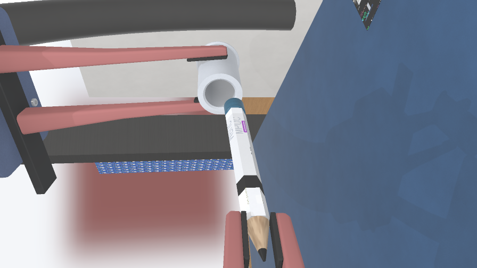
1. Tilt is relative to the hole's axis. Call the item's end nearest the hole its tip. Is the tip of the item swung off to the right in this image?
No.

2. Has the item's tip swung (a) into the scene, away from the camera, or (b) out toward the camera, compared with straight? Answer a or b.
b

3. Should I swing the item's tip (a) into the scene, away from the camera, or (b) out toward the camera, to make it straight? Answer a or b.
a

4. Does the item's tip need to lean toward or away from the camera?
It needs to lean away from the camera.

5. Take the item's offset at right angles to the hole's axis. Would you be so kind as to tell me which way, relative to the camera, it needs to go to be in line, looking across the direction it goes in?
Toward the camera

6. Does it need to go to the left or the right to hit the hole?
left
